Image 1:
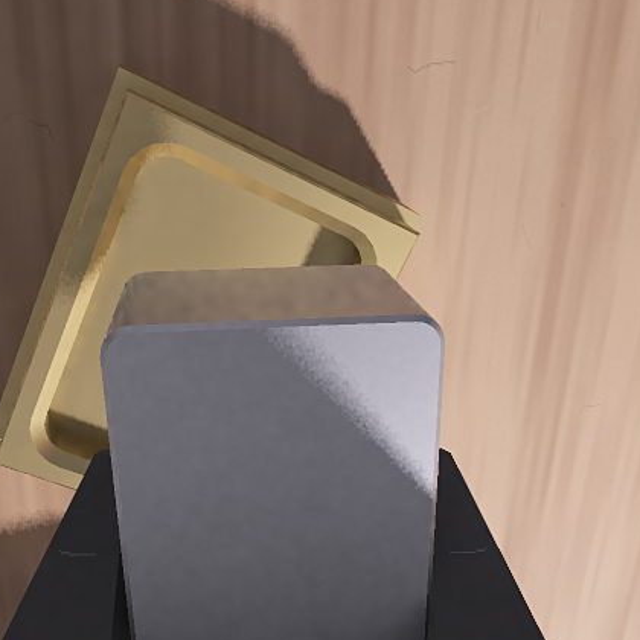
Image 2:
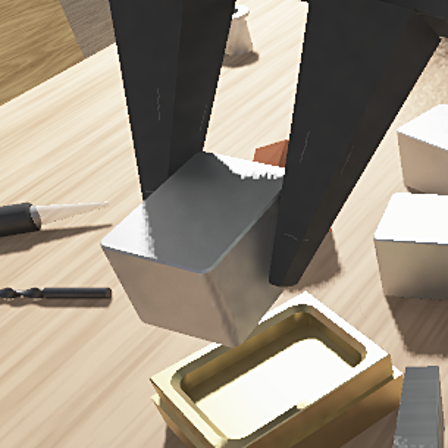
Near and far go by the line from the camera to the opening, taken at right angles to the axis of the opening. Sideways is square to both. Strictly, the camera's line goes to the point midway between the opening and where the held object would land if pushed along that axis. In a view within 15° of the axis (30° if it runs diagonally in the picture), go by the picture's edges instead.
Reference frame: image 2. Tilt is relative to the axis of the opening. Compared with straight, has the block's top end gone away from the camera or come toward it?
Toward

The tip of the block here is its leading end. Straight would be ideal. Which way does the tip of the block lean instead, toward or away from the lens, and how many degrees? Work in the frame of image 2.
Away from the lens, 4°

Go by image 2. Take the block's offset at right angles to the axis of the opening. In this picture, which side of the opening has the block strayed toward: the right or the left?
It has strayed toward the left.

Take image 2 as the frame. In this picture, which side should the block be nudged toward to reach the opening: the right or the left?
It should be nudged toward the right.

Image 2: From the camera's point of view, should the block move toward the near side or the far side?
Toward the near side.

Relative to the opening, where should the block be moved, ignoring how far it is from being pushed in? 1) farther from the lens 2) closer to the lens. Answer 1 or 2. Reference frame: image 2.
2

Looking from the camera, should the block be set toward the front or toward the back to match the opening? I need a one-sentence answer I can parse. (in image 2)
It should be set toward the front.

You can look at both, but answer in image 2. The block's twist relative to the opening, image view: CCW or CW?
CCW

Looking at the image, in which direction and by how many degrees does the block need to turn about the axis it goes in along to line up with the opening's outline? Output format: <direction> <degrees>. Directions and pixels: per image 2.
clockwise 26

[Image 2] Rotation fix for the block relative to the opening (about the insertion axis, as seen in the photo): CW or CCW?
CW
